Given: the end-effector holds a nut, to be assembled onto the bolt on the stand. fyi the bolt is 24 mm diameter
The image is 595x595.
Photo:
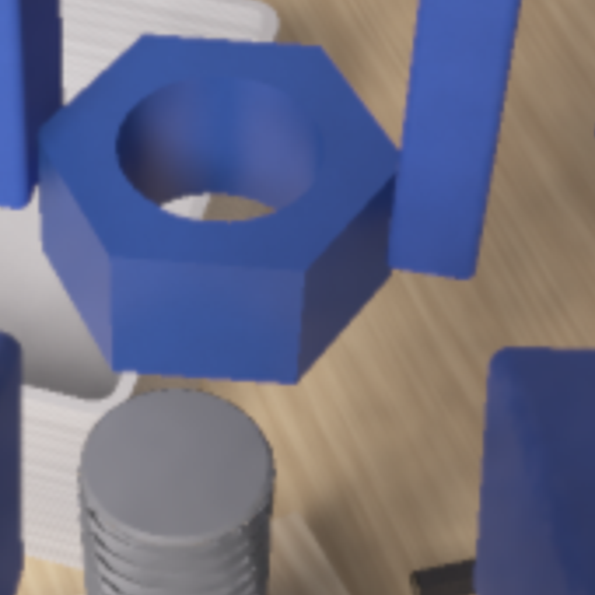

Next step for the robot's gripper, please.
Shift the nut 5 mm left and 29 mm to the near side. Then push it straight on.
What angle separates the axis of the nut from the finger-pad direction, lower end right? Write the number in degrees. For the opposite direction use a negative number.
0
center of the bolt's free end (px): (176, 461)
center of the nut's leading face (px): (216, 264)
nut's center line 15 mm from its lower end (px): (219, 179)
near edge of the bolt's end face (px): (174, 537)
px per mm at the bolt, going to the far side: 6.8
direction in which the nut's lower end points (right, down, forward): [-0.04, 0.63, 0.78]
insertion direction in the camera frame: [-0.03, 0.60, 0.80]
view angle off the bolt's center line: 36°
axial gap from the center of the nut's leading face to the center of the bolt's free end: 2 mm
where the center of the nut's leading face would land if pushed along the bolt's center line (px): (216, 275)
